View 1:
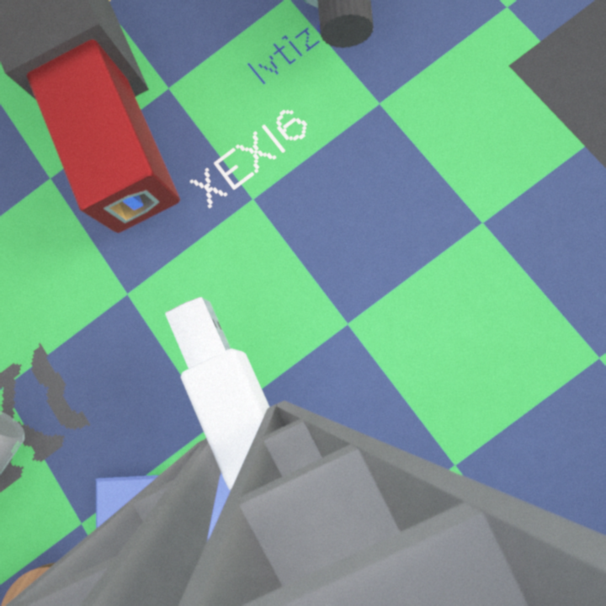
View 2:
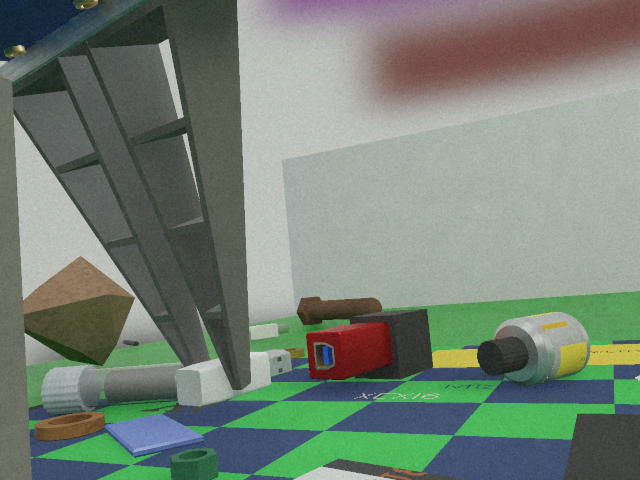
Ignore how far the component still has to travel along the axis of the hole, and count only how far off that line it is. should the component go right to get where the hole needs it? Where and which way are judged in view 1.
no

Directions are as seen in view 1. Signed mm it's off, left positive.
-2 mm

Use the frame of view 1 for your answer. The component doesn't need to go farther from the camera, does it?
Yes, it does.

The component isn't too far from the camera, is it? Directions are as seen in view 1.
No, it isn't.
